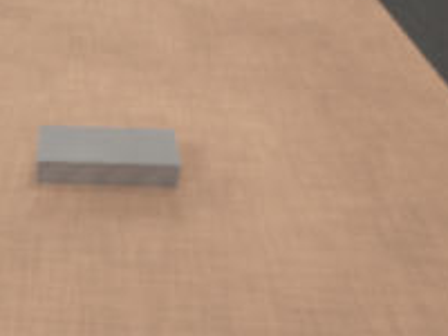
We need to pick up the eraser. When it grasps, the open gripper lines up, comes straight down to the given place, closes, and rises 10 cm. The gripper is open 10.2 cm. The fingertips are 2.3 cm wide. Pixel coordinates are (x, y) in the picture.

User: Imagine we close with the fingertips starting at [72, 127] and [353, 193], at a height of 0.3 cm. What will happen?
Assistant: A finger hits the eraser on the way in.
